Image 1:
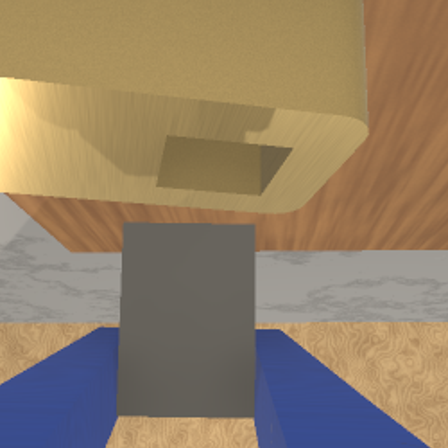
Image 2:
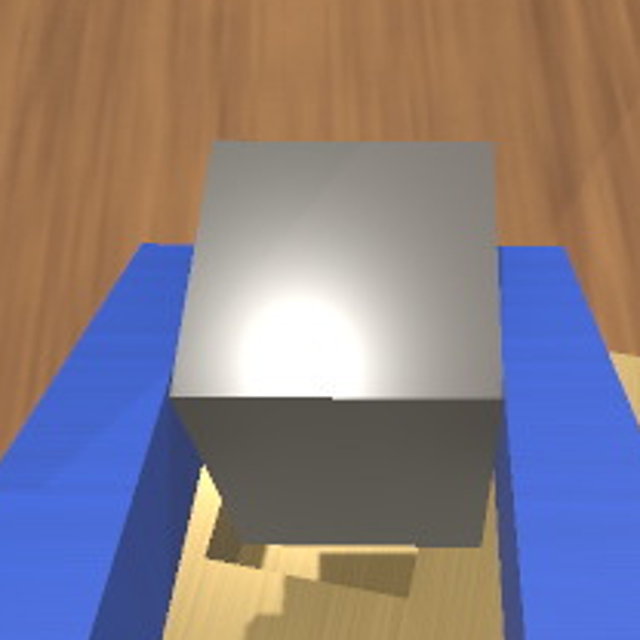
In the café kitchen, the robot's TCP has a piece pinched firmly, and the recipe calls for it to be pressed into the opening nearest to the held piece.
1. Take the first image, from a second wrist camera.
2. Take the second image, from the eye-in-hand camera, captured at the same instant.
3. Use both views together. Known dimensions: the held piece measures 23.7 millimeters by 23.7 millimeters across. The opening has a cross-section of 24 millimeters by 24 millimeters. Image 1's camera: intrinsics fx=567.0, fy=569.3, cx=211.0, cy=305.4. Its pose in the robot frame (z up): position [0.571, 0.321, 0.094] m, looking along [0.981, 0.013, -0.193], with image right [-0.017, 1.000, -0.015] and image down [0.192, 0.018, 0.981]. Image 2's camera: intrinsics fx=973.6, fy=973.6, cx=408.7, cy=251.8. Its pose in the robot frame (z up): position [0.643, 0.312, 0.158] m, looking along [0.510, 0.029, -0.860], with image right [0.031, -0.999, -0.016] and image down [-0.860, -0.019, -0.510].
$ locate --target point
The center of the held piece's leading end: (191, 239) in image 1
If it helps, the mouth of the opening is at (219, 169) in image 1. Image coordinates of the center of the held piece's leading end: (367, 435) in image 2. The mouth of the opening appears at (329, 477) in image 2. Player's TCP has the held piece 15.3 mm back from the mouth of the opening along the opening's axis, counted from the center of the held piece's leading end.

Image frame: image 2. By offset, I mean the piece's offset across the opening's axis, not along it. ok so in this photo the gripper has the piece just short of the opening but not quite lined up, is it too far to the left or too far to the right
too far to the right
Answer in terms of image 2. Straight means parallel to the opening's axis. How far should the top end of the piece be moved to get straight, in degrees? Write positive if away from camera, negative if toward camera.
-3°
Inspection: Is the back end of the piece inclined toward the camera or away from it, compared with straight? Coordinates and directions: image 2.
The back end is inclined 3° away from the camera.
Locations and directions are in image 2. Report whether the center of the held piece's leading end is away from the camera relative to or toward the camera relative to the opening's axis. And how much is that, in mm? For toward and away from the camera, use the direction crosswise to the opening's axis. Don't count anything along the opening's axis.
Toward, 1.6 mm
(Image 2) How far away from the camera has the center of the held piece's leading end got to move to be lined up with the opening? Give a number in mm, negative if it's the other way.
+1.6
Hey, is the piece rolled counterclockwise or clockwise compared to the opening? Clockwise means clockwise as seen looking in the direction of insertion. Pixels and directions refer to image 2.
Counterclockwise
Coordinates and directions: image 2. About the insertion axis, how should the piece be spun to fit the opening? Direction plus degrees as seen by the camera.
CW 10°
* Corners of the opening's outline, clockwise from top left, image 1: (166, 135), (293, 148), (260, 195), (155, 186)
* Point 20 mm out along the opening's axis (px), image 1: (217, 263)
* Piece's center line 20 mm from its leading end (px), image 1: (189, 340)
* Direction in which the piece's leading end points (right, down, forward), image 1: [0.01, -0.99, 0.14]
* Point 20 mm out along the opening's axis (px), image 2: (313, 416)
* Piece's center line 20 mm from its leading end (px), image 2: (355, 345)
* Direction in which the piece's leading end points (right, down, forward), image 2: [0.01, 0.56, 0.83]
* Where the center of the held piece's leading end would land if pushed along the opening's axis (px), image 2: (373, 479)
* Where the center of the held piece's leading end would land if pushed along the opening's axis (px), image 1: (193, 168)
